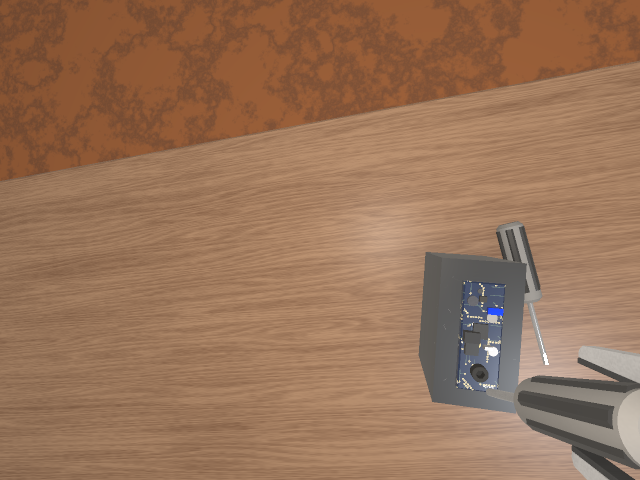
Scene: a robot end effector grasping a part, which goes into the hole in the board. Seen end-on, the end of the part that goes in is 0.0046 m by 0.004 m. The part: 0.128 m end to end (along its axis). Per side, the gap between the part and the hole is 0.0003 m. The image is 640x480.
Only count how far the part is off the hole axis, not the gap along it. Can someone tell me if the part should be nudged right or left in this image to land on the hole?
It should be nudged left.
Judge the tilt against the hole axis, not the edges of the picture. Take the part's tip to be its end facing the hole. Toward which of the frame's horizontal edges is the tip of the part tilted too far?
Toward the bottom edge
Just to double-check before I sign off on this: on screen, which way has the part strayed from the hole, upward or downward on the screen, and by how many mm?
Downward, 4.5 mm
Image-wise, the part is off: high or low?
Low
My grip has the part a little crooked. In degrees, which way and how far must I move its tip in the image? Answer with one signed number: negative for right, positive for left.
-5°
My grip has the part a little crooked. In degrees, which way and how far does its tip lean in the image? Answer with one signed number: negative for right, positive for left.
5°
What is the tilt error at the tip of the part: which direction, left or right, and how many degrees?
Left, 5°
